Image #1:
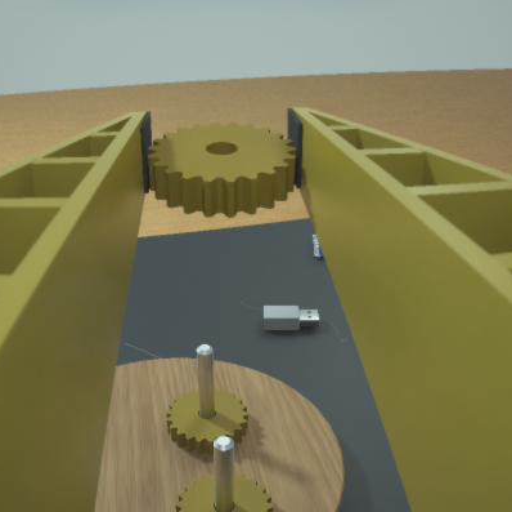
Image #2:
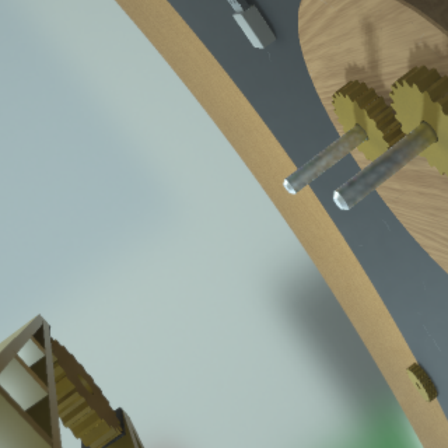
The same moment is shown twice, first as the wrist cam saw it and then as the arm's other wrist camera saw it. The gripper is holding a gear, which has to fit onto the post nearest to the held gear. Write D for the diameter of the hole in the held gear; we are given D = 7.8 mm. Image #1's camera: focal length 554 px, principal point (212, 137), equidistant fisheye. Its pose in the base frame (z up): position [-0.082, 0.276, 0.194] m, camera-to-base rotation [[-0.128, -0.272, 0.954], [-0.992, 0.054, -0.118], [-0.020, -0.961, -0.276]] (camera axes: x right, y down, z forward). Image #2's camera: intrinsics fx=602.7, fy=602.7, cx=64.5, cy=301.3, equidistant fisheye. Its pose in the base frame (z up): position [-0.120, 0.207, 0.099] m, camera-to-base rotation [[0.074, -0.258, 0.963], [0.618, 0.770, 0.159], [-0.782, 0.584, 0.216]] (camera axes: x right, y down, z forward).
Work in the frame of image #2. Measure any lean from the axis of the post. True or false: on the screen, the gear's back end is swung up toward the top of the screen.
False
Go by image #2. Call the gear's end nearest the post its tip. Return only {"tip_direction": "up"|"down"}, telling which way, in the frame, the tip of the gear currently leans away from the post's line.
{"tip_direction": "up"}
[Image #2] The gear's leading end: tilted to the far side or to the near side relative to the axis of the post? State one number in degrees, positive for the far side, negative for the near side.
+6
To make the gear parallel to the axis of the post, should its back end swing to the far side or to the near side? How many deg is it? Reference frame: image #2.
6° to the far side
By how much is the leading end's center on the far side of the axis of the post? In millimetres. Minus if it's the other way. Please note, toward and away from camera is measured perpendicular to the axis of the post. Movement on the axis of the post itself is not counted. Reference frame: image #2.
0
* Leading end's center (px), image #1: (222, 181)
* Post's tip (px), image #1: (223, 440)
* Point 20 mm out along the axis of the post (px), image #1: (222, 397)
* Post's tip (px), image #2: (337, 203)
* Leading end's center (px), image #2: (85, 384)
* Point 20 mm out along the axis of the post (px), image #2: (283, 244)
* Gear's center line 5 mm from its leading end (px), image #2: (72, 394)
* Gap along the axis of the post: 90 mm
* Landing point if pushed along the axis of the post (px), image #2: (336, 201)
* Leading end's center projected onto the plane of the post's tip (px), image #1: (225, 440)
